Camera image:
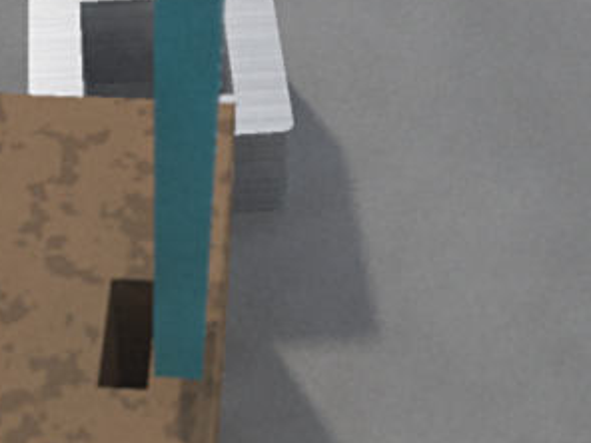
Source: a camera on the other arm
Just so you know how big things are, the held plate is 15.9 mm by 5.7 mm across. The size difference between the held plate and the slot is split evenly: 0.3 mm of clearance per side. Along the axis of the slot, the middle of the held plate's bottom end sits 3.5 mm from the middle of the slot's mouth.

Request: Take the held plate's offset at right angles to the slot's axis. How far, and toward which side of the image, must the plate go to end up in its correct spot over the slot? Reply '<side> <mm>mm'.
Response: left 6.5mm

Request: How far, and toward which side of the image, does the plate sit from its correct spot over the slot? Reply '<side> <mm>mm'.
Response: right 6.5mm

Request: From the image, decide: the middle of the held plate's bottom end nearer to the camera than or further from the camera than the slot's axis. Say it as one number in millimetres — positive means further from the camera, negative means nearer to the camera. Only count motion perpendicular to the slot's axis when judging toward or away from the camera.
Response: -1.6

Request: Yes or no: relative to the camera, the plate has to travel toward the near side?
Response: No

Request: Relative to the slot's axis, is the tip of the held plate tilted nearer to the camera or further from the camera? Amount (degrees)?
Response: Nearer, 0.9°

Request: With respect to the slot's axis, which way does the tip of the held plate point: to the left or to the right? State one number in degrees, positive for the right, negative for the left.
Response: -1.6

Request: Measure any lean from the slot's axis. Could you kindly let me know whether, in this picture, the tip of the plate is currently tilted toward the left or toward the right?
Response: The tip is tilted toward the left.
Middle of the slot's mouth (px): (128, 332)
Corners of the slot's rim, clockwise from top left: (110, 277), (159, 280), (147, 390), (96, 387)
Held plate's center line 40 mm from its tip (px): (190, 73)
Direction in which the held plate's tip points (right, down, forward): [-0.01, 0.57, 0.82]
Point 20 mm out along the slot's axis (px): (120, 229)
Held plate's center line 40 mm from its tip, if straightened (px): (178, 78)
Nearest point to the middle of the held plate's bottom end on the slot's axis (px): (127, 315)
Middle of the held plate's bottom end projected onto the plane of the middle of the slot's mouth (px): (182, 340)
